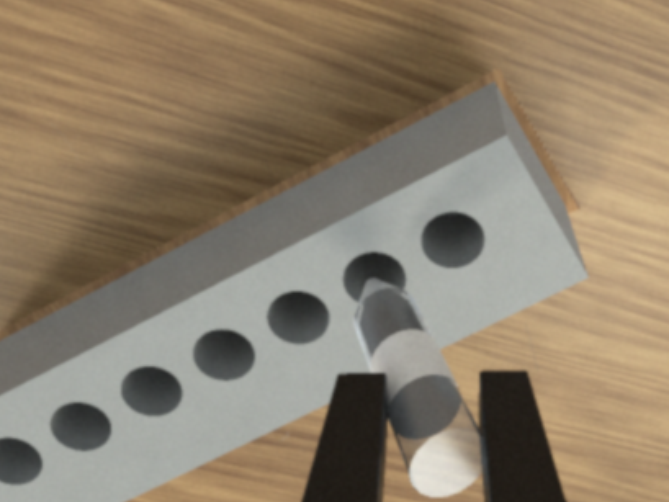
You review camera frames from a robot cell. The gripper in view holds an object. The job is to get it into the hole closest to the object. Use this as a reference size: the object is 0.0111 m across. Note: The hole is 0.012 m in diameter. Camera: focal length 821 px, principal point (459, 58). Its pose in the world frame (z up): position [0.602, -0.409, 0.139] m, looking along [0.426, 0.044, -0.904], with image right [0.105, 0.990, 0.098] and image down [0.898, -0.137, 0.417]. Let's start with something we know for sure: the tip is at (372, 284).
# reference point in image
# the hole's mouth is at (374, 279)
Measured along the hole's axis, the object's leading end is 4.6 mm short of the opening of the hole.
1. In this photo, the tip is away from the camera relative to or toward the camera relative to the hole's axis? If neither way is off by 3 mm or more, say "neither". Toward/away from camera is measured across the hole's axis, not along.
neither

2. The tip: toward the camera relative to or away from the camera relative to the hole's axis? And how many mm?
toward, 1.9 mm

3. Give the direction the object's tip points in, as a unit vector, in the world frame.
[0.09, -0.25, -0.97]

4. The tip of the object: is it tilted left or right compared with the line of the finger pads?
left

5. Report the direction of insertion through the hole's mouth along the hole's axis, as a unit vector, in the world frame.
[0.12, 0.05, -0.99]

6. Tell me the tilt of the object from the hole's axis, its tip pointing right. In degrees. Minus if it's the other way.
-17

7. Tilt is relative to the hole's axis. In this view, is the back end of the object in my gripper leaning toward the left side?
No

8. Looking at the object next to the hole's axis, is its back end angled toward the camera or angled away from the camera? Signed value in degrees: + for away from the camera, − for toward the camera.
-2

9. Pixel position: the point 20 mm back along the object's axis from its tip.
(401, 351)

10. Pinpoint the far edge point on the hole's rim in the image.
(371, 306)

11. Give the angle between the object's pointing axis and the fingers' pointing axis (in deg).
17°

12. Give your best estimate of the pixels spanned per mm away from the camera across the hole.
4.6

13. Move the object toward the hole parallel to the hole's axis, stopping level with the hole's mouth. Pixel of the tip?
(373, 270)

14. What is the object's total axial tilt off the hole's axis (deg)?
17°
